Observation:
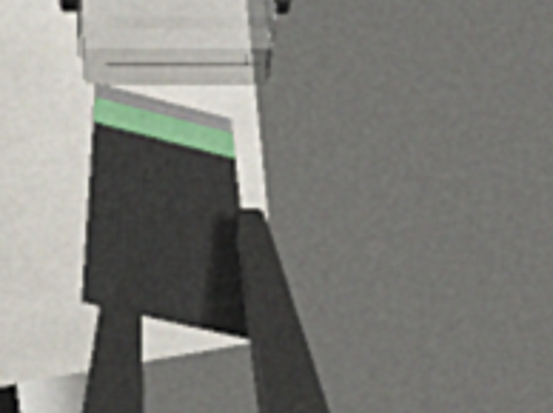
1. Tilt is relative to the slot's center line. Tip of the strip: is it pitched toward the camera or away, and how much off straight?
Away, 11°
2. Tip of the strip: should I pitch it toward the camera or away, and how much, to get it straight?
Toward, 11°
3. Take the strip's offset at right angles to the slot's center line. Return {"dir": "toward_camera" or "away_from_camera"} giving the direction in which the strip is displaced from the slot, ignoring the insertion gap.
{"dir": "toward_camera"}
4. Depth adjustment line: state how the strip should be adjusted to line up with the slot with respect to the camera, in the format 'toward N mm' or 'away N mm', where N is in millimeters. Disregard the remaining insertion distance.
away 4 mm
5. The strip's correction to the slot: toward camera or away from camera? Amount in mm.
Away from camera, 4 mm.
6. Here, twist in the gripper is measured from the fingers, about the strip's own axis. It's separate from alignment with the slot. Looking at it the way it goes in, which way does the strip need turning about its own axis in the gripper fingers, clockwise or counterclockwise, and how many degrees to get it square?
19° counterclockwise
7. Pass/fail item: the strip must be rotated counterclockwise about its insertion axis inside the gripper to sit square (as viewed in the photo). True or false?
True
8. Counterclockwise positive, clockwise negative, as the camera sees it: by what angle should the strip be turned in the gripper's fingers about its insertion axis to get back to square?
19°
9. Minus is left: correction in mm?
3 mm
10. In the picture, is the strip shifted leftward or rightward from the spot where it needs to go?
It's shifted leftward.
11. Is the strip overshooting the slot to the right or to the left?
left
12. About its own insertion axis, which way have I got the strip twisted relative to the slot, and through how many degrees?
Clockwise, through 19 degrees.
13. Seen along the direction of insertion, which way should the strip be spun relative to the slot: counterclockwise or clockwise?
It should be spun counterclockwise.
